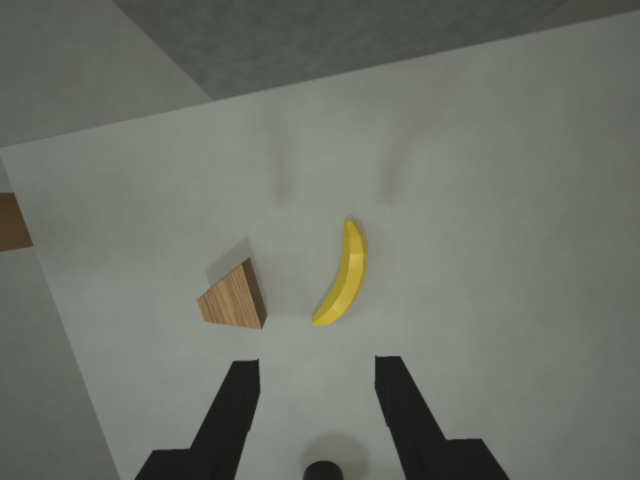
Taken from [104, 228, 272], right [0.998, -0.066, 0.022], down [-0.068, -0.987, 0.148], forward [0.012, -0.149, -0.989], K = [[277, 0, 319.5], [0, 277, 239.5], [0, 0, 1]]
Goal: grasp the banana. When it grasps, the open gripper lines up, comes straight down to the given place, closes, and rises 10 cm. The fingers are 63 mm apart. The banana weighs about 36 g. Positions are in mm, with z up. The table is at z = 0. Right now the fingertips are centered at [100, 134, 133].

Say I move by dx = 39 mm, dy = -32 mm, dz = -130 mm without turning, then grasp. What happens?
A finger hits the banana on the way in.

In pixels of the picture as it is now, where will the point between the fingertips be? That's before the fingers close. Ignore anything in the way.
[356, 320]

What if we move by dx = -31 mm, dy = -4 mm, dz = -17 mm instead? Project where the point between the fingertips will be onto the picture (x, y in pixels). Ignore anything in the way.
[266, 365]

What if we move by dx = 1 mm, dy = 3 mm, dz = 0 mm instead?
[318, 368]

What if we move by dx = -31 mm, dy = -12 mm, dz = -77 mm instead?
[280, 331]

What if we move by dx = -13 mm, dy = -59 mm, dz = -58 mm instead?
[305, 397]
